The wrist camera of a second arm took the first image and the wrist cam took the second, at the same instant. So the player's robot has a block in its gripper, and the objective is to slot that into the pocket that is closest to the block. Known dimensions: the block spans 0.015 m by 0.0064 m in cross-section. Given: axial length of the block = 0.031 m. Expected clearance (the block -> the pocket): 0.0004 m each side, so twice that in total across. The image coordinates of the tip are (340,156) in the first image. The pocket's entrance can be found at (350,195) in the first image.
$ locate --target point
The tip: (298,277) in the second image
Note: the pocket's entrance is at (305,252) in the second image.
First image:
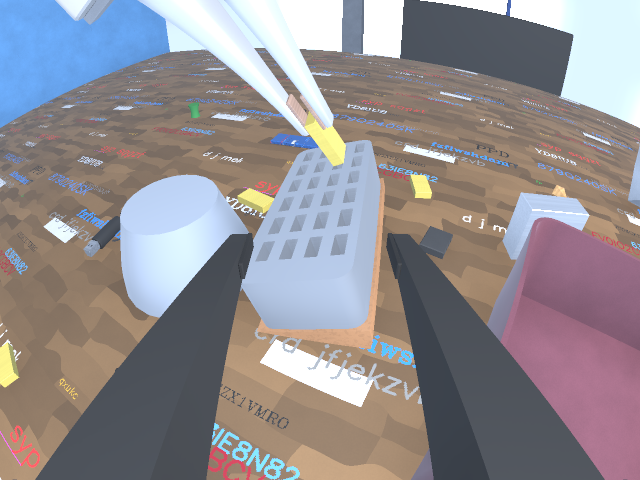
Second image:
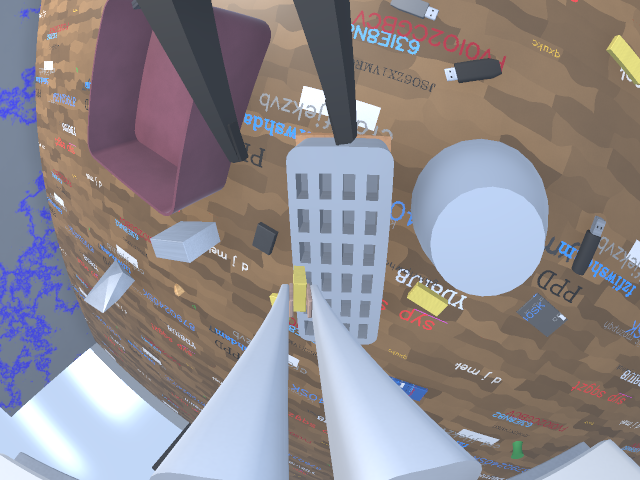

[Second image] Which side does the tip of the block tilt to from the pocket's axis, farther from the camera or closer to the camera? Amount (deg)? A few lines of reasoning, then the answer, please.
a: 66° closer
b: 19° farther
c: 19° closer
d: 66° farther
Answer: Tip at (298,277)
30 mm back along its center line: (299,297)
If it were straight, that would be at (287,310)
The difference has a component of 14.4 px closer to the camera
At about 1.5 px/mm, that's 14.4 / 1.5 = 9.6 mm
Its tail end leans asin(9.6 / 30) = 19° that way, so its tip points farther from the camera
=> b
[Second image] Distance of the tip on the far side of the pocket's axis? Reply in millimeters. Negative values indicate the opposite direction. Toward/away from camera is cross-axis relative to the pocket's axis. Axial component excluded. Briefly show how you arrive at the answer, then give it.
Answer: The second image: tip at (298,277), pocket at (305,252)
The first image: tip at (340,156), pocket at (350,195)
Let g be the gap along the axis, d the offset away from the second image's camera, and s the offset to the right in the second image
s ≈ 1.2 mm
In the second image it looks 15.2 mm out along the axis: 0.52 g + 0.86 d = 15.2
In the first image it looks 23.0 mm out along the axis: 0.86 g + 0.43 d + 0.28 s = 23.0
Solving: g = 25.1 mm, d = 2.5 mm
=> 2.5
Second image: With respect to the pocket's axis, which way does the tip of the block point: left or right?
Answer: Left
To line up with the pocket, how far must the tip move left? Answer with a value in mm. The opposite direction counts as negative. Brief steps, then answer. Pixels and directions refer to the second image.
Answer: Tip at (298,277), pocket at (305,252)
Gap along the axis ≈ 25.0 mm
Pushed straight in, it lands at (305,256)
Its miss has a component of 1.8 px right
Scale that way ≈ 1.53 px/mm
Offset = 1.8 / 1.53 = 1.2 mm
=> 1.2
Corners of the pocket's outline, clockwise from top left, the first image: (345,189), (357,187), (354,201), (342,203)
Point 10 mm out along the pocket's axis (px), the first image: (346,180)
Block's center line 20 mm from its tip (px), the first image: (322,131)
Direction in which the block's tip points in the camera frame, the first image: [0.51, 0.52, 0.69]
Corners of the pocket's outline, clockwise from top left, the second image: (299,241), (310,242), (310,263), (300,262)
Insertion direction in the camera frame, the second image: [0.13, -0.45, 0.88]
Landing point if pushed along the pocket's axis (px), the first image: (350,192)
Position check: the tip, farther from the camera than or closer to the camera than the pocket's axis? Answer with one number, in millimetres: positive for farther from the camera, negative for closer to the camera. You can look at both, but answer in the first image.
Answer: 2.9
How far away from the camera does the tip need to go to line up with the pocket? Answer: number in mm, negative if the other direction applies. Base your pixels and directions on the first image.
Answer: -2.9
